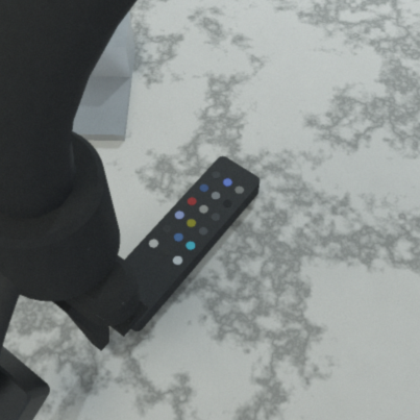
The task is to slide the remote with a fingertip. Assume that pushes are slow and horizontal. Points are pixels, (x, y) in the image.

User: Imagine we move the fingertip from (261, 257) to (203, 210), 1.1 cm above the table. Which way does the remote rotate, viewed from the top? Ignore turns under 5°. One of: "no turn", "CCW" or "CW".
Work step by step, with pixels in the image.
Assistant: In the image, it goes mostly left.
The center of mass is at (182, 238).
The push's line passes above the center of mass.
Pushing left, above the center of mass, turns it counterclockwise.
Answer: CCW
